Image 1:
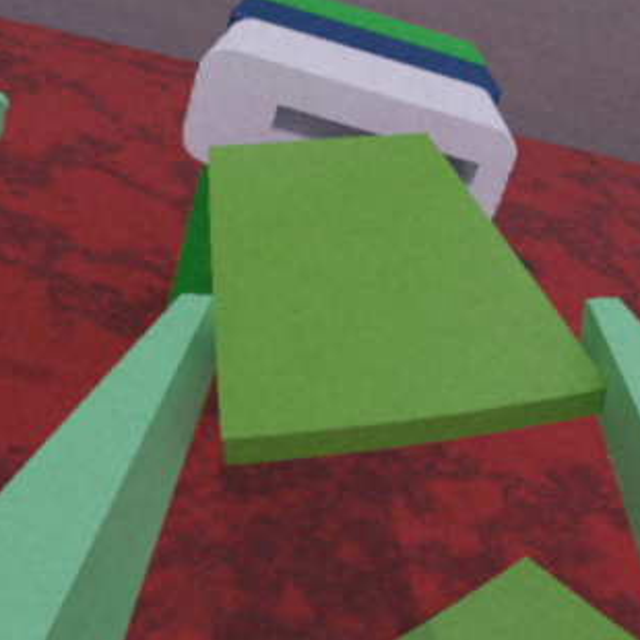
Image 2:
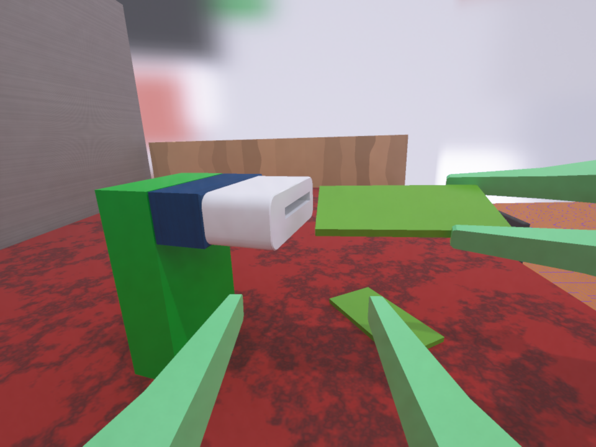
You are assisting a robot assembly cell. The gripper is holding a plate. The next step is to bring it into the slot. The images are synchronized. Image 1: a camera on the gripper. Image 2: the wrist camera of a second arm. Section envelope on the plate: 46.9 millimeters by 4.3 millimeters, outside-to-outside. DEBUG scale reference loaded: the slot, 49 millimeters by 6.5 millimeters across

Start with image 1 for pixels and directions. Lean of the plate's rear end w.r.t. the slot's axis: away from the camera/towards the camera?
away
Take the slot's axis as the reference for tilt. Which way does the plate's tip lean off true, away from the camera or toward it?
Toward
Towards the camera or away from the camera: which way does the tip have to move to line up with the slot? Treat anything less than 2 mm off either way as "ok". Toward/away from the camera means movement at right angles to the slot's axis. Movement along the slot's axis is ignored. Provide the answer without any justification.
away
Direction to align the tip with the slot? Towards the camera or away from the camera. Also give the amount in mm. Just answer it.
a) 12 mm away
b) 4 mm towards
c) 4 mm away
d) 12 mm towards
c
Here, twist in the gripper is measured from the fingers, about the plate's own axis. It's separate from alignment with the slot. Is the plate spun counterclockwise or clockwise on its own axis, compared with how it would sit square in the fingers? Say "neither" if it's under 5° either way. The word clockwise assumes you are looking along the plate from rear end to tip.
neither
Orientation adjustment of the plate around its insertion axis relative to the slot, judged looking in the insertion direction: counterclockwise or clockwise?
clockwise
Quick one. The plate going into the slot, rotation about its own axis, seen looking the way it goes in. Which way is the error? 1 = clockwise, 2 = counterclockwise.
2
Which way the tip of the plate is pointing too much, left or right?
It points too much to the left.
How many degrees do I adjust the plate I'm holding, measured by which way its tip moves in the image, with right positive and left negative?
11°
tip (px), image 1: (319, 148)
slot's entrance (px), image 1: (375, 147)
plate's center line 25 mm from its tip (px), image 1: (336, 196)
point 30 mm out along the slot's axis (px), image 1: (376, 193)
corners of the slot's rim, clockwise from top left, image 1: (277, 104), (479, 163), (470, 188), (270, 129)
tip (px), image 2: (317, 208)
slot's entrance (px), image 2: (298, 203)
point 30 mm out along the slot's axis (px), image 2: (347, 205)
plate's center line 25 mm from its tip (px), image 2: (362, 208)
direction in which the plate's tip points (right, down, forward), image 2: [-0.99, -0.01, 0.12]
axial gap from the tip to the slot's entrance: 15 mm
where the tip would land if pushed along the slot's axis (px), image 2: (292, 207)
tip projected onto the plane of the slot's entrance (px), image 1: (323, 127)
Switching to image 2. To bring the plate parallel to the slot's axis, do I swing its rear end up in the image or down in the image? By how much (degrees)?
3° down
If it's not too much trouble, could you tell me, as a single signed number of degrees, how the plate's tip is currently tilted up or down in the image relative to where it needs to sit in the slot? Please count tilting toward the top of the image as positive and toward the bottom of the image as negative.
-3°
